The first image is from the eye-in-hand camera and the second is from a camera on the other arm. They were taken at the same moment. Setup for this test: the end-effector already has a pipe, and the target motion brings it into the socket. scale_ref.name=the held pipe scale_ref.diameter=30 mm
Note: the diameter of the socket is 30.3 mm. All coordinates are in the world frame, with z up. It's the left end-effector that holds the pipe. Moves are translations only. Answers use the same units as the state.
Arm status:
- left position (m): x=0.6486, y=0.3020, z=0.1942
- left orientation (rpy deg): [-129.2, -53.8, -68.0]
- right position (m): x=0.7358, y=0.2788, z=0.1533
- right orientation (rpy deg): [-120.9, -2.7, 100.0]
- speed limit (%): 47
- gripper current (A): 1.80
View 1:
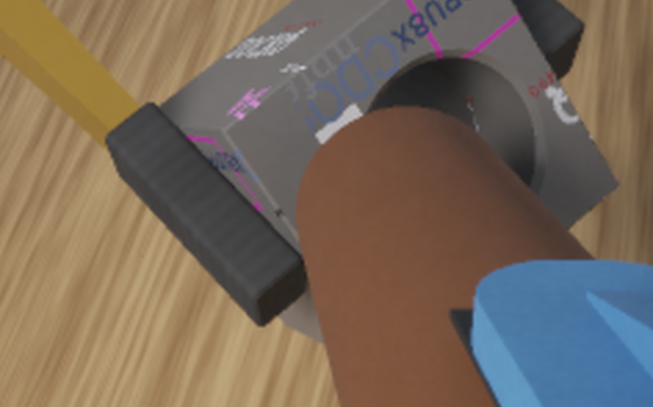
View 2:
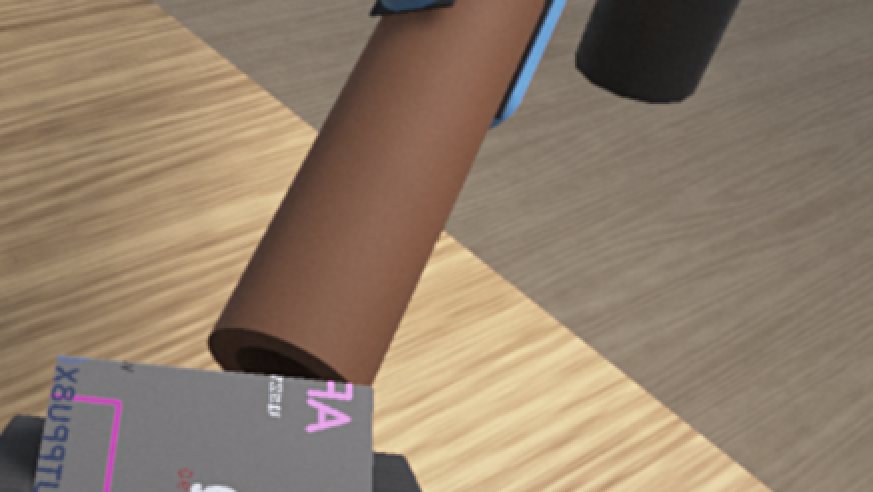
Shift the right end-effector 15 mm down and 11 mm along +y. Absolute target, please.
x=0.7358, y=0.2898, z=0.1383
